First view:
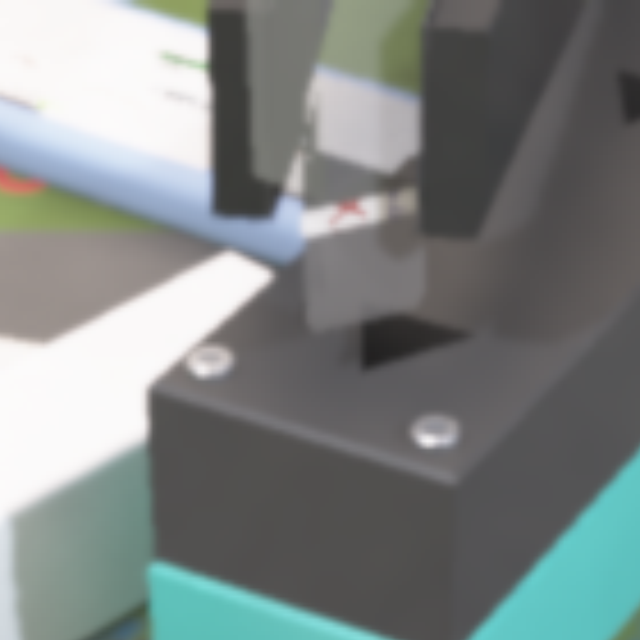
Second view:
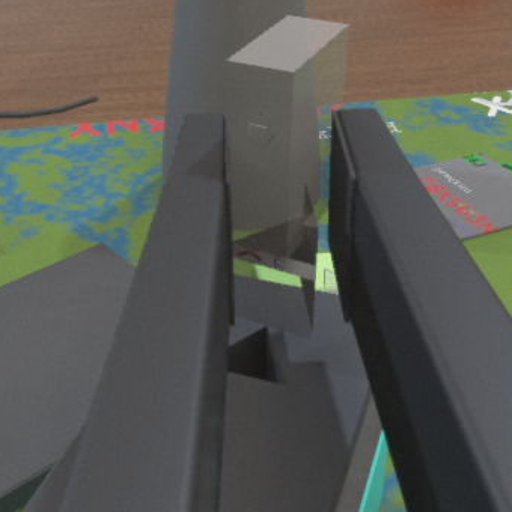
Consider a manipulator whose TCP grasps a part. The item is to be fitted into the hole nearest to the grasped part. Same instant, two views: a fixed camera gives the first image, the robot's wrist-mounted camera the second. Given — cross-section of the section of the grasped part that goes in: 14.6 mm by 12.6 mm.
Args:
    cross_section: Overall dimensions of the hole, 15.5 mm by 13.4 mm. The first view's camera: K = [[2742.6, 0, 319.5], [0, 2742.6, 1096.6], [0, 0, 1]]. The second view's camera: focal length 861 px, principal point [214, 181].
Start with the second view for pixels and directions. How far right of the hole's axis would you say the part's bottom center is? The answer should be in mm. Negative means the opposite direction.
4.9
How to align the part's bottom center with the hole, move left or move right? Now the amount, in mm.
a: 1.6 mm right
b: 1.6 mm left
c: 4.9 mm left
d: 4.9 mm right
c
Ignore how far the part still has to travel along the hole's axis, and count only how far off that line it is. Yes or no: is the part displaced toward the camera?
No
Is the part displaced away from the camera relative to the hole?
Yes
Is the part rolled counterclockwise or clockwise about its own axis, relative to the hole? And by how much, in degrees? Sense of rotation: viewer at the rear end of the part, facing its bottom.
6.5° clockwise
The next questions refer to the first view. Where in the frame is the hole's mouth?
[400, 336]
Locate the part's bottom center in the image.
[351, 305]
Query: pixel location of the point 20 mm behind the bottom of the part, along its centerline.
[348, 136]
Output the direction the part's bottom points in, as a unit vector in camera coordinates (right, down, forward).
[0.02, 0.70, 0.71]
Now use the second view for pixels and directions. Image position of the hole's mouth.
[250, 357]
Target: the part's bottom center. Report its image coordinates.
[280, 315]
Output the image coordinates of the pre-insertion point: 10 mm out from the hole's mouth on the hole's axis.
[250, 309]
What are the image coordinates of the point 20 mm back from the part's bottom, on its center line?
[284, 212]
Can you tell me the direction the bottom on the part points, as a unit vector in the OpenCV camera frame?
[0.01, 0.87, 0.49]
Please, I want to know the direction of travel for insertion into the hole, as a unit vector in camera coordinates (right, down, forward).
[0.02, 0.88, 0.48]
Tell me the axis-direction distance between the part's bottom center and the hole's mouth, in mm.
5.7
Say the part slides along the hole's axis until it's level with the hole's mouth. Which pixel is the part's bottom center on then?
[279, 341]
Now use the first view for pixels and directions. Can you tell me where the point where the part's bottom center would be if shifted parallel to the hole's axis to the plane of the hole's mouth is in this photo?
[351, 350]
